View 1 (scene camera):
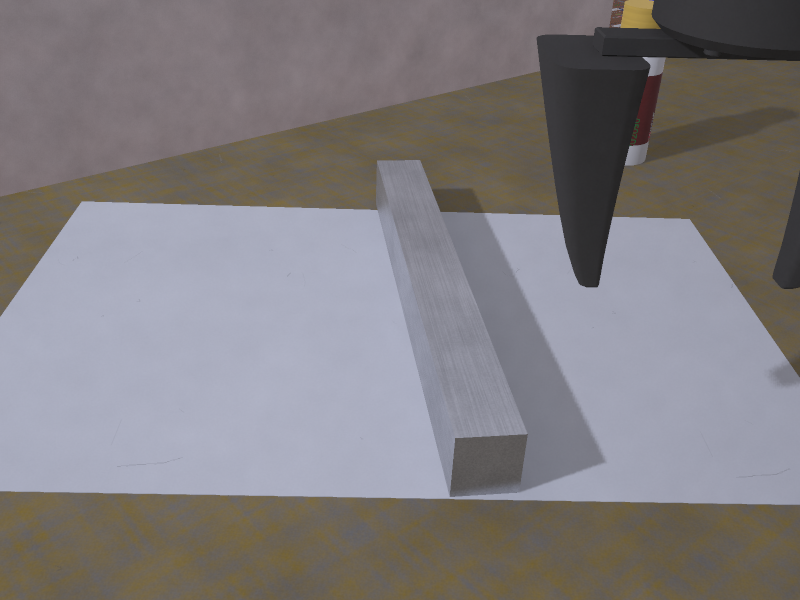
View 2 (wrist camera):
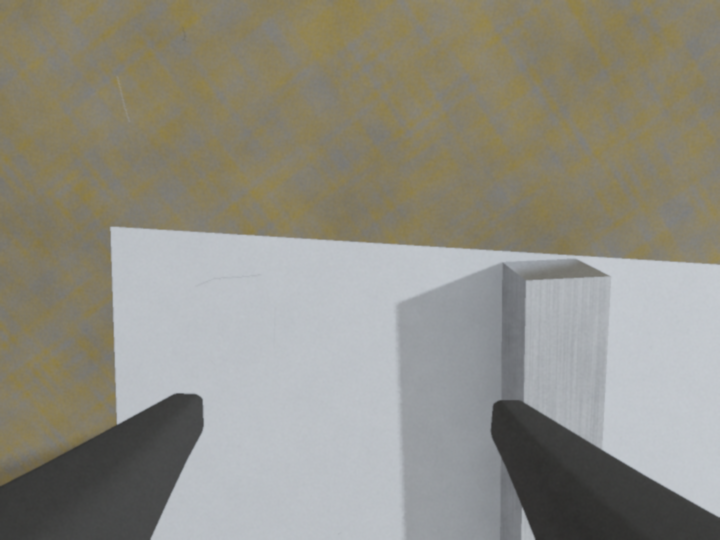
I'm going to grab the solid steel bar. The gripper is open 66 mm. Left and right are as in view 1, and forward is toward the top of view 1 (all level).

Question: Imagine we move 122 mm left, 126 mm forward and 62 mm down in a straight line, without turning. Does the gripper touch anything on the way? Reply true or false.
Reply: true
